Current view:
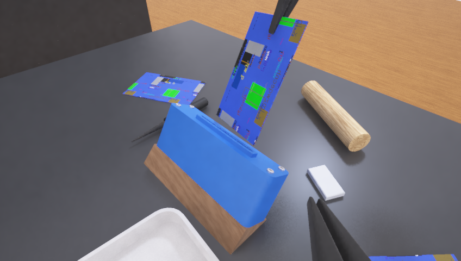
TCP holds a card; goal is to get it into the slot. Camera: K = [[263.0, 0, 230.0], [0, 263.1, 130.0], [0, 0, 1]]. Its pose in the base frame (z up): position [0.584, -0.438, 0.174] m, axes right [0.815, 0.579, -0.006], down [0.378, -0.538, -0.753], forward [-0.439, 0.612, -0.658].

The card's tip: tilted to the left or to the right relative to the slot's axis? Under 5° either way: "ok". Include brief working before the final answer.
Tip at [233, 128]
50 mm back along its center line: [258, 66]
If it were straight, that would be at [260, 67]
The difference has a component of 1.9 px to the left
At about 1.39 px/mm, that's 1.9 / 1.39 = 1.4 mm
Its tail end leans asin(1.4 / 50) = 2° that way, so its tip points to the right
Final answer: ok

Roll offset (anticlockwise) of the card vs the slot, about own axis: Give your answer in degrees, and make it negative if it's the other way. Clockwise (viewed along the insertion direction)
-14

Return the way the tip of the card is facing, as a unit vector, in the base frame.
[-0.08, -0.51, -0.85]

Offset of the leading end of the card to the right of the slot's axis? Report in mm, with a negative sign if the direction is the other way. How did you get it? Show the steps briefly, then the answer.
Tip at [233, 128], slot at [225, 132]
Gap along the axis ≈ 1.8 mm
Pushed straight in, it lands at [232, 130]
Its miss has a component of 6.0 px to the right
Scale that way ≈ 1.32 px/mm
Offset = 6.0 / 1.32 = 4.5 mm
Final answer: 4.5

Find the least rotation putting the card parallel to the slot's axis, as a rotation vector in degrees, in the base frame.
[-1, 1, -1]

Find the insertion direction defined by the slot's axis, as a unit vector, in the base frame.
[-0.10, -0.53, -0.84]

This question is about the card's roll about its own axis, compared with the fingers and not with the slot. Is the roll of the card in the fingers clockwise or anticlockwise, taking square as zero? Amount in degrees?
clockwise, 14°
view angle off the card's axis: 74°
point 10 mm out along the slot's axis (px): [230, 119]
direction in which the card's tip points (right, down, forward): [-0.36, 0.89, 0.28]
